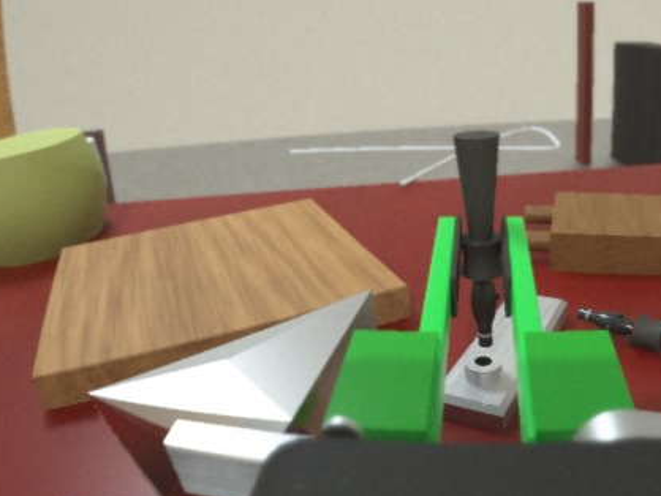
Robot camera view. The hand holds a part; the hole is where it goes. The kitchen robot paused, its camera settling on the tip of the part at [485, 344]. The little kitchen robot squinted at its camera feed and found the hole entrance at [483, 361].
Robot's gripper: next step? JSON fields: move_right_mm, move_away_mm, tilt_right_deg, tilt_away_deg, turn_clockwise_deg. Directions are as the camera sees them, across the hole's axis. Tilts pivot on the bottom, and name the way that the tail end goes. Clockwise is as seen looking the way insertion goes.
{"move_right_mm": -0.7, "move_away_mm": 0.9, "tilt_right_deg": 1, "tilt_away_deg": -2, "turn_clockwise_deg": 0}
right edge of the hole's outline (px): [491, 361]
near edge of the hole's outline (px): [483, 365]
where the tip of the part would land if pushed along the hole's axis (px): [486, 363]
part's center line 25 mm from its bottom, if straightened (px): [484, 263]
